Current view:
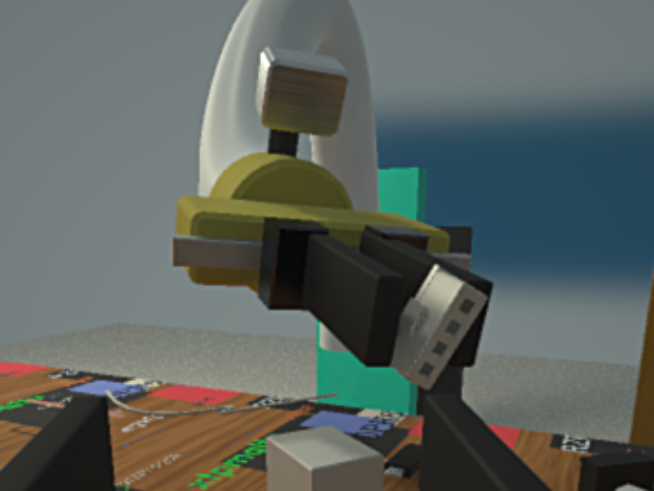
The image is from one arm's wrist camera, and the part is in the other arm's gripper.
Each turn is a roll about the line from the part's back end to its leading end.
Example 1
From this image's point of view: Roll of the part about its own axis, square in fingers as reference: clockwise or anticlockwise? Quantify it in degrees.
24° clockwise
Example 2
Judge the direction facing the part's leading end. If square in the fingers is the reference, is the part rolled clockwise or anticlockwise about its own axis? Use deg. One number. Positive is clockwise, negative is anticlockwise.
24
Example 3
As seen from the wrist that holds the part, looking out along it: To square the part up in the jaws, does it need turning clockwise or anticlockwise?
clockwise
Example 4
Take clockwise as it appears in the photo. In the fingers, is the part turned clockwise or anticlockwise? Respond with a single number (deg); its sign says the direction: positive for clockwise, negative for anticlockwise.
24
